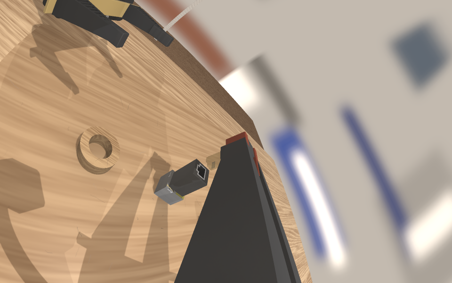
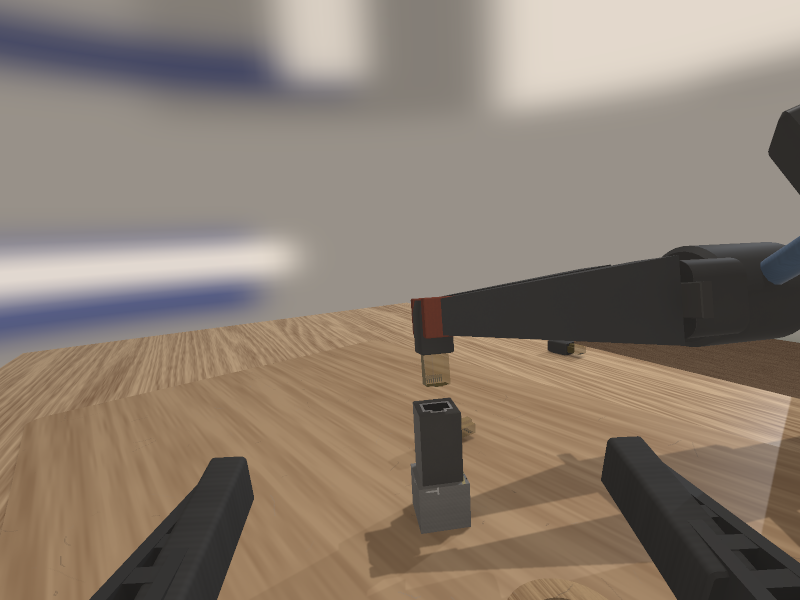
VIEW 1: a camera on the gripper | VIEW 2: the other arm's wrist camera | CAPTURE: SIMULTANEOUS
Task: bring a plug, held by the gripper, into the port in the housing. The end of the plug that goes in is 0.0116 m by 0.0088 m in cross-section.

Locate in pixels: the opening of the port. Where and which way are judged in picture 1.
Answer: (202, 171)

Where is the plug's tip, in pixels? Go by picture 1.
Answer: (209, 163)

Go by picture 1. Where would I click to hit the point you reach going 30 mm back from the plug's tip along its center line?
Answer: (240, 151)

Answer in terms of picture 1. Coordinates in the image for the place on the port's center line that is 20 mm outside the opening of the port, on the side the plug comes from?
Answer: (218, 162)

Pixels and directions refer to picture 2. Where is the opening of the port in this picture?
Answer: (435, 406)

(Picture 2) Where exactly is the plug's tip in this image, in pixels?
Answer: (436, 384)

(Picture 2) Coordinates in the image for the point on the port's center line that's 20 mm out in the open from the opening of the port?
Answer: (434, 366)

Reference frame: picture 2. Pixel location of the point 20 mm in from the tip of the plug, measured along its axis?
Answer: (433, 341)

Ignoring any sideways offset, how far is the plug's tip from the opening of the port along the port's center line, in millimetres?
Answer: 12 mm

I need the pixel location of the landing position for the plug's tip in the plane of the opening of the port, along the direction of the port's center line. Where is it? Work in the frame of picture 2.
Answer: (437, 409)

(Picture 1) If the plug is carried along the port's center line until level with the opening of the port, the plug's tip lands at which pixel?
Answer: (199, 169)

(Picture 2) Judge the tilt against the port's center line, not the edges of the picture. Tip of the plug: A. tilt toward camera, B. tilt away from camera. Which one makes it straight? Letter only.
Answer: B

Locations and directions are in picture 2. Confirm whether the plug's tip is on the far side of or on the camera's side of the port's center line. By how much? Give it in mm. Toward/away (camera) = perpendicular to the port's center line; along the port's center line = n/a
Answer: Camera's side, 4 mm

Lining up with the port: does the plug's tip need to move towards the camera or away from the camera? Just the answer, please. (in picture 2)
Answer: Away

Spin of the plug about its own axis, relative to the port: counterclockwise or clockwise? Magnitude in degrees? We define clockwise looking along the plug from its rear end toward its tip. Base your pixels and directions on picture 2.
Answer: Counterclockwise, 4.6°

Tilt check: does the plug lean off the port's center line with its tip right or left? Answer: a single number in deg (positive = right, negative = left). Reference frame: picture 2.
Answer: 1.5

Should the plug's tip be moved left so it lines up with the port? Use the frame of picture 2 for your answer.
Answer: Yes

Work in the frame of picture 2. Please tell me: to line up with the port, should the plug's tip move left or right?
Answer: Left

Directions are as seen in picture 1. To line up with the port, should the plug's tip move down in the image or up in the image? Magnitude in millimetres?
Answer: Down, 3 mm

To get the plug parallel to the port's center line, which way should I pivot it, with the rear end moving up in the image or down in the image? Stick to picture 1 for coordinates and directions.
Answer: Up

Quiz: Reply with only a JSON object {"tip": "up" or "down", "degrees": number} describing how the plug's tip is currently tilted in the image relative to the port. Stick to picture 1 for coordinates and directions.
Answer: {"tip": "up", "degrees": 7.4}
